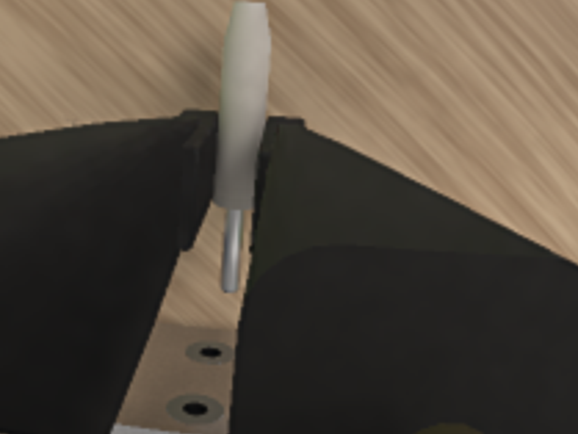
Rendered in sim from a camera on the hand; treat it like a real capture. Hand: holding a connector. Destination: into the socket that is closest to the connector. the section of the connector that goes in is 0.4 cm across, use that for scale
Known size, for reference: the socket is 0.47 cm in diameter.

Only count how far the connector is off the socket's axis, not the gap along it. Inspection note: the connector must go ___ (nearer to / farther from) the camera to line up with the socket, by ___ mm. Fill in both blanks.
Farther from, 2 mm

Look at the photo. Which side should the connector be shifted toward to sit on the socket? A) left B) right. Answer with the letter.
A

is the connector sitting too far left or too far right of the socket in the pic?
too far right

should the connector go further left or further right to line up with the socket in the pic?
further left
